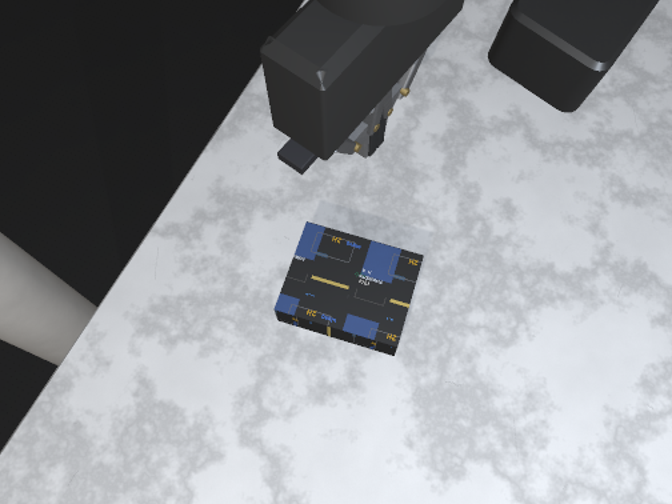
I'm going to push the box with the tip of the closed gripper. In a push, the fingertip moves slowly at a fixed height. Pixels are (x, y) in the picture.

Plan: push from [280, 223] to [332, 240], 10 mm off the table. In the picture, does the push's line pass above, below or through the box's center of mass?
Above it

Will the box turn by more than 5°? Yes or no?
Yes
